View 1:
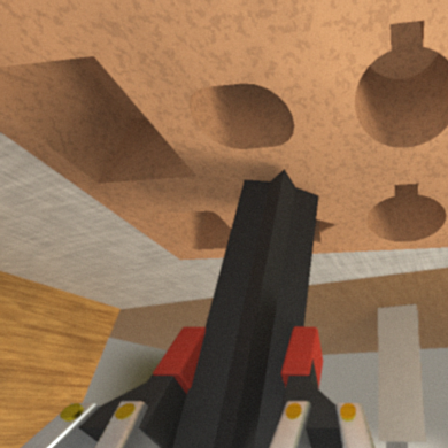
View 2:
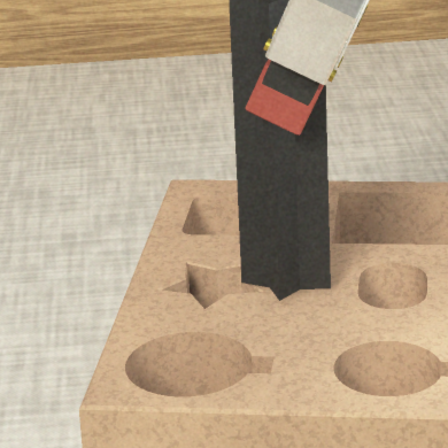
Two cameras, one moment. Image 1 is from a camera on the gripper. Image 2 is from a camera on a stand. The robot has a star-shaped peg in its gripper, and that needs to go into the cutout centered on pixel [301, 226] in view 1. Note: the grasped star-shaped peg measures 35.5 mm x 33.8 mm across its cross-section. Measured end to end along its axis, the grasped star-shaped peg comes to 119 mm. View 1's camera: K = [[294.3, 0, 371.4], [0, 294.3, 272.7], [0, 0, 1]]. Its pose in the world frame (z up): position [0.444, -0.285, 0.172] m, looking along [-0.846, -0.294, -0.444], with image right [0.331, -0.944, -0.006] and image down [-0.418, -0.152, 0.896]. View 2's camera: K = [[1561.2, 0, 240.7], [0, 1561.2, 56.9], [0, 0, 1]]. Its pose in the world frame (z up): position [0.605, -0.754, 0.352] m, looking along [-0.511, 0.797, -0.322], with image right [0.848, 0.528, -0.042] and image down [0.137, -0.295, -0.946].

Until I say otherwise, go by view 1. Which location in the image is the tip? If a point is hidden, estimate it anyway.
(282, 195)
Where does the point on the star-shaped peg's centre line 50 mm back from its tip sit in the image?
(265, 285)
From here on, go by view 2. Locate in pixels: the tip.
(288, 278)
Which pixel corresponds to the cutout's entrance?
(212, 282)
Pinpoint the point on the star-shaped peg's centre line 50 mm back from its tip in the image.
(284, 161)
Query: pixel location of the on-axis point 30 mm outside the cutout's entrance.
(208, 213)
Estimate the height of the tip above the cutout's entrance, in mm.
2.1 mm
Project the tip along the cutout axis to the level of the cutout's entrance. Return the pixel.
(288, 283)
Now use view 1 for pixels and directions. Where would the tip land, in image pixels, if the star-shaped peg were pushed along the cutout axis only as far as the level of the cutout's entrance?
(282, 192)
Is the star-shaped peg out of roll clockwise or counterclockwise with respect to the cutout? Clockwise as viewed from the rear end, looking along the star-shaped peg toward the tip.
Clockwise
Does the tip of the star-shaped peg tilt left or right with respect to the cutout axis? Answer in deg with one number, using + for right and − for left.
0
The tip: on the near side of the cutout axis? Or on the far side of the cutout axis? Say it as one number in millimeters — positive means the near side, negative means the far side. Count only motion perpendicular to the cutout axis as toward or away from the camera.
27.8
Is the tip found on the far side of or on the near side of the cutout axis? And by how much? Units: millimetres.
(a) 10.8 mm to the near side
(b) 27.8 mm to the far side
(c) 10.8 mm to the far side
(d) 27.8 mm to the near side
d
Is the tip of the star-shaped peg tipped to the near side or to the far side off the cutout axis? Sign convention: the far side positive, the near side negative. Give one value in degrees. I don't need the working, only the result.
0
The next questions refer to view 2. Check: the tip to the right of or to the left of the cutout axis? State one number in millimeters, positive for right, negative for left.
30.1
